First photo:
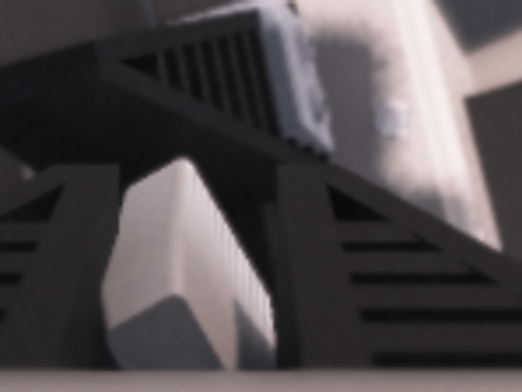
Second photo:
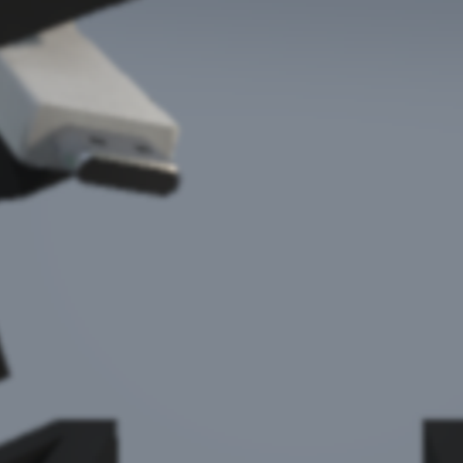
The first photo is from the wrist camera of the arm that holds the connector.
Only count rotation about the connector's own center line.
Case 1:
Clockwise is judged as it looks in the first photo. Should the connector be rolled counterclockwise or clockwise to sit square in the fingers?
Clockwise

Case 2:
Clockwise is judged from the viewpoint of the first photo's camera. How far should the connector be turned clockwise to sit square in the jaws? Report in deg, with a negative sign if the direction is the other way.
30
